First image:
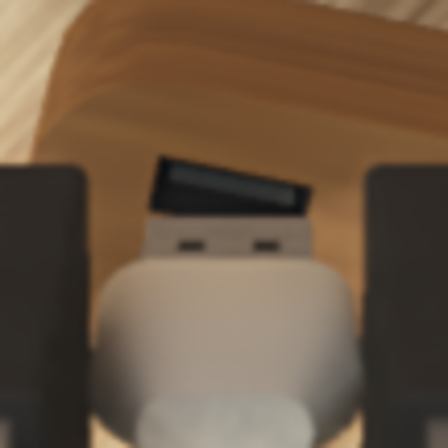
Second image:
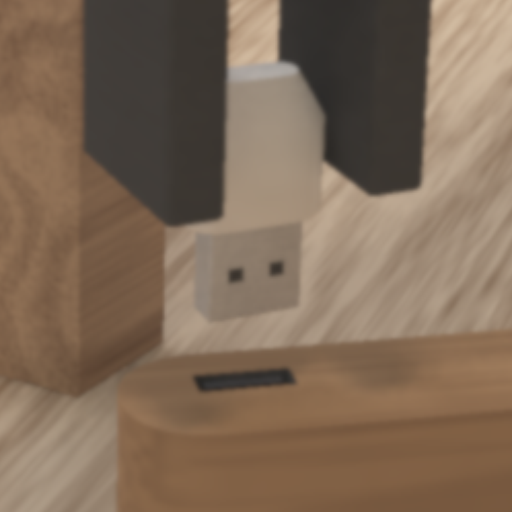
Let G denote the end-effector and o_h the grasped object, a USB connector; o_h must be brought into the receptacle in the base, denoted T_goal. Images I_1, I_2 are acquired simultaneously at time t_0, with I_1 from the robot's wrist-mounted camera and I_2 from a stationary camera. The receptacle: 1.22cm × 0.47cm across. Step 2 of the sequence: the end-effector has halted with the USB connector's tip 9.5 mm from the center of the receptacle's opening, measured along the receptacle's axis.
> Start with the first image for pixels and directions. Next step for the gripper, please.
Roll the USB connector 12° clockwise, as seen from its rear end. Then push it straight in.
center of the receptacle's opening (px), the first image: (230, 198)
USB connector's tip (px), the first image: (229, 245)
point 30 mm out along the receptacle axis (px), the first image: (226, 366)
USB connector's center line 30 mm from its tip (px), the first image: (224, 431)
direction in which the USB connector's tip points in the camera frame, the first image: [0.00, -0.29, 0.96]
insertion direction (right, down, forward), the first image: [0.00, -0.29, 0.96]
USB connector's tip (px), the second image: (246, 308)
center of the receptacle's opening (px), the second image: (244, 379)
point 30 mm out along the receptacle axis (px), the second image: (251, 149)
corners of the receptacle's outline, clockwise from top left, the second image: (191, 375), (289, 367), (298, 384), (199, 392)
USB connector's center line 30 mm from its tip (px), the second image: (253, 72)
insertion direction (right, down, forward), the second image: [-0.05, 0.94, 0.35]
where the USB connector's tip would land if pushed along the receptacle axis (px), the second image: (244, 379)
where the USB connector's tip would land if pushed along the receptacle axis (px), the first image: (230, 198)
